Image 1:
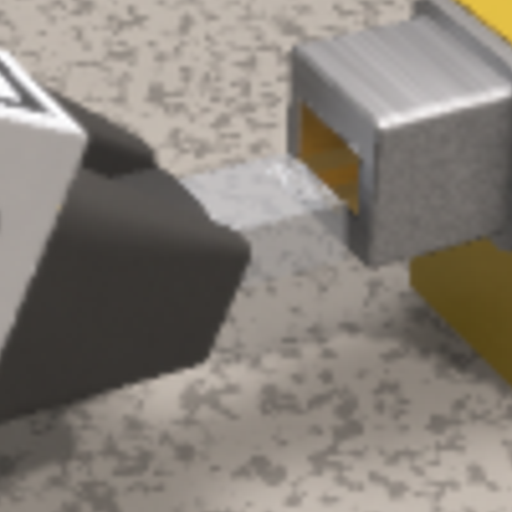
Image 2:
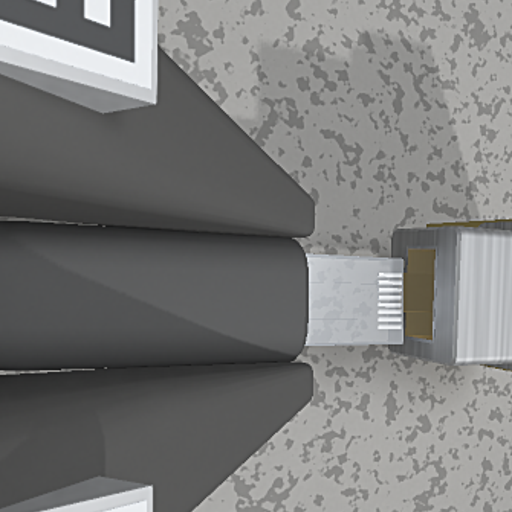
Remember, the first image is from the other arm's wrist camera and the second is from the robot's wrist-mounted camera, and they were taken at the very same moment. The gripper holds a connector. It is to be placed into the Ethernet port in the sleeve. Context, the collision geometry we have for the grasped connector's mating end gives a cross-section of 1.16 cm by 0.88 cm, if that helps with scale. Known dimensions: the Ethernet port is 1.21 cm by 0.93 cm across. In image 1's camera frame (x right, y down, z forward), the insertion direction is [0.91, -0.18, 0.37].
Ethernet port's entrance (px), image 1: (328, 157)
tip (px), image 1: (318, 204)
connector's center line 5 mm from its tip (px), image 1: (275, 215)
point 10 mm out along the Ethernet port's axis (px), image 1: (241, 179)
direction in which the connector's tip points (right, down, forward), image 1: [0.91, -0.18, 0.37]
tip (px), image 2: (392, 301)
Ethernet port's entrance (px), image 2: (420, 293)
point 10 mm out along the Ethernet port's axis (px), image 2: (353, 292)
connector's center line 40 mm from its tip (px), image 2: (72, 296)
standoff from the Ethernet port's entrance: 2 mm
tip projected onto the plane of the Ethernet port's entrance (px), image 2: (403, 301)
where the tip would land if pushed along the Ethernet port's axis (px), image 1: (333, 200)
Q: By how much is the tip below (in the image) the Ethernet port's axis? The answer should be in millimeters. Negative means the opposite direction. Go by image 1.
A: 4
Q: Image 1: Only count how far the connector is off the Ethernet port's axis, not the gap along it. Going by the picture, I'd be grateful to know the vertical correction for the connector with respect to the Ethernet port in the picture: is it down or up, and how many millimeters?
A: Up, 4 mm
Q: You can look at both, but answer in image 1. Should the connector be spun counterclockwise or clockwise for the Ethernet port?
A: Clockwise
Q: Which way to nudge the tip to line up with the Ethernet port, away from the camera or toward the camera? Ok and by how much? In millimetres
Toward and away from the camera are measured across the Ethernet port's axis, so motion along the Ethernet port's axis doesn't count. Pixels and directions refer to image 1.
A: toward, 2 mm
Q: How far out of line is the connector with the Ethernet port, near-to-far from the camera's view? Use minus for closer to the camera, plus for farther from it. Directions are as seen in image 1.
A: +2 mm
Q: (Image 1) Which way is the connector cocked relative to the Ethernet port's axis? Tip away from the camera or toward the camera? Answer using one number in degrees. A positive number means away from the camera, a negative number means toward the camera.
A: 0
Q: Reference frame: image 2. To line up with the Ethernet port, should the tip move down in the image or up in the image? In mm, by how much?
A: up, 1 mm
